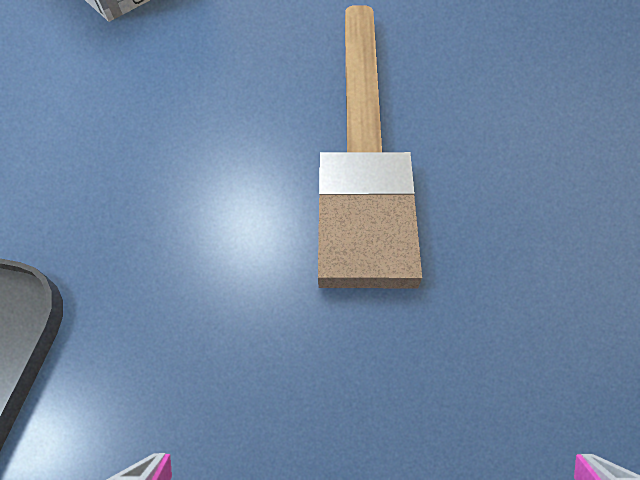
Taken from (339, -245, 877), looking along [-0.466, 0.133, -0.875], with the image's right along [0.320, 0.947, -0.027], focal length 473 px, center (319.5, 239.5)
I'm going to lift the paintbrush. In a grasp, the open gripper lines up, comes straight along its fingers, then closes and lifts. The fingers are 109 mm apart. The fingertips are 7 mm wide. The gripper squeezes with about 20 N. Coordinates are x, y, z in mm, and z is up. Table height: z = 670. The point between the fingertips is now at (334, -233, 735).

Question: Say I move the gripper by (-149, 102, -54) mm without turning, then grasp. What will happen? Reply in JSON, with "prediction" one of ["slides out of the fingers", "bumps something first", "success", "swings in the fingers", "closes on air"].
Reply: {"prediction": "slides out of the fingers"}
